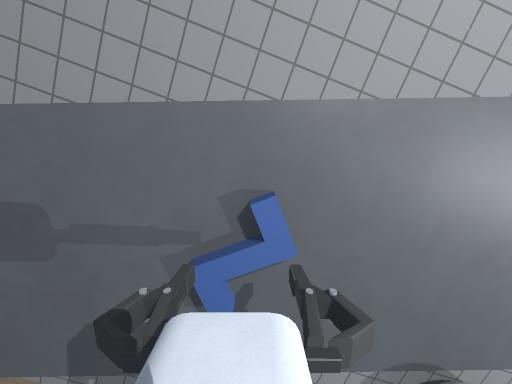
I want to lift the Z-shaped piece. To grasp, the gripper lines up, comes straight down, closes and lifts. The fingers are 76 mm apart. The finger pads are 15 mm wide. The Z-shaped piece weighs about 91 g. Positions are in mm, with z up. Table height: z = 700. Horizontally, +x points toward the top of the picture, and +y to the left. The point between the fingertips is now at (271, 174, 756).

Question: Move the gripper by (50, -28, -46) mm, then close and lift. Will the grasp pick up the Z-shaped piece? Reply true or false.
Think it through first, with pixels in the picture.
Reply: Open fingertips: (234, 198) and (311, 199)
Their height above the table: 10 mm
Way in: clear.
The fingers overlap it by 10 mm from their tips.
Width at the pads: 27 mm
Once gripped, the pads press on it about 10° from head-on.
Weight: about 91 g
Center of mass: (242, 257), 67 mm horizontally from the middle of where it's gripped
The pads can hold that.
Answer: true

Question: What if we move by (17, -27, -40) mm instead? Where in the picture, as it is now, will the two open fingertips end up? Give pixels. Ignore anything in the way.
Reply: (232, 232) and (309, 232)

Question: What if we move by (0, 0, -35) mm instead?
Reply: (205, 250) and (282, 250)

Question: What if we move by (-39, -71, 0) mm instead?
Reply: (282, 313) and (371, 313)

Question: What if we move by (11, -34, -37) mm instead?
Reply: (240, 239) and (317, 239)

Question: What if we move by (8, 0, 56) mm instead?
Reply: (162, 322) and (307, 322)

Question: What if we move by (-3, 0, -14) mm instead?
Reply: (200, 266) and (286, 266)
